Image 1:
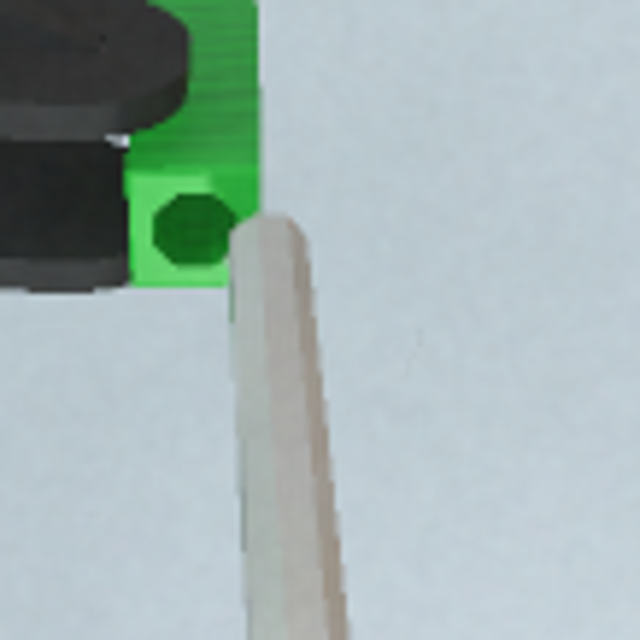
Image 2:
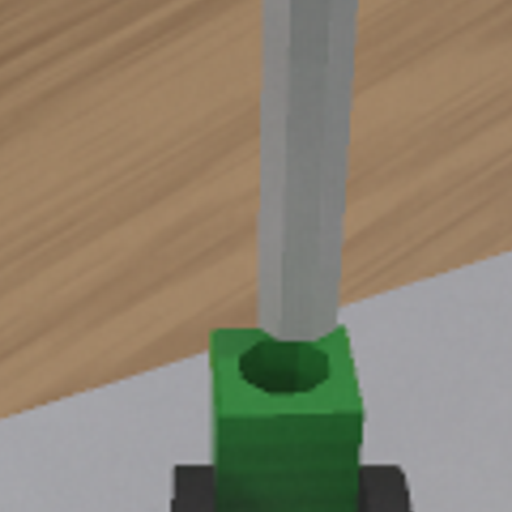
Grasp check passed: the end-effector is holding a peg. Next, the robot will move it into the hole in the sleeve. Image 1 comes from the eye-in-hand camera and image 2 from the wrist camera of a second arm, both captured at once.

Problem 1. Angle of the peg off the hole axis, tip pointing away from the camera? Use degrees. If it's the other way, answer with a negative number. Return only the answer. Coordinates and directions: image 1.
0.0
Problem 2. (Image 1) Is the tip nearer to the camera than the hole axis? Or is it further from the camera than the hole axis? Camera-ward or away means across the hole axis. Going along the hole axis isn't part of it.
Further
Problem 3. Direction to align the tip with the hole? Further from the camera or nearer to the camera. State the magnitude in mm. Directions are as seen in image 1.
Nearer, 1.8 mm
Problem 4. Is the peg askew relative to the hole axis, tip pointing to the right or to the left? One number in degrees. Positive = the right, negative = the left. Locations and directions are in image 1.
-1.3
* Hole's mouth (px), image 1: (195, 231)
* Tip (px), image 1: (266, 248)
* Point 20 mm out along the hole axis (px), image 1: (193, 360)
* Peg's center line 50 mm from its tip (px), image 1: (296, 621)
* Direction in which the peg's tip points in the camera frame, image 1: [0.01, -0.73, 0.69]
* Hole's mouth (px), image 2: (284, 365)
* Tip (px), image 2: (297, 318)
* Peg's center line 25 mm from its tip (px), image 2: (308, 38)
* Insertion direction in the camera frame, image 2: [0.00, 0.73, 0.68]
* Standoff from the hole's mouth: 0.2 mm
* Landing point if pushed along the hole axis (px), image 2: (297, 320)
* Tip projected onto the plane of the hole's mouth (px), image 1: (266, 246)
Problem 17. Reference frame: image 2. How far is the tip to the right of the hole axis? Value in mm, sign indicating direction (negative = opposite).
0.9
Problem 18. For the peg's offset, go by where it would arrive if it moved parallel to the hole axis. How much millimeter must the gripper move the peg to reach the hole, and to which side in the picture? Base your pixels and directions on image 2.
0.9 mm to the left
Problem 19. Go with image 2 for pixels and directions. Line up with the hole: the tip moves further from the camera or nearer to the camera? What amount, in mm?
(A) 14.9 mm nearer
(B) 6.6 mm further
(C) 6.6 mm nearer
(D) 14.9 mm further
C
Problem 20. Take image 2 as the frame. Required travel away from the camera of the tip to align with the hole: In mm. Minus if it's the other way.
-6.6
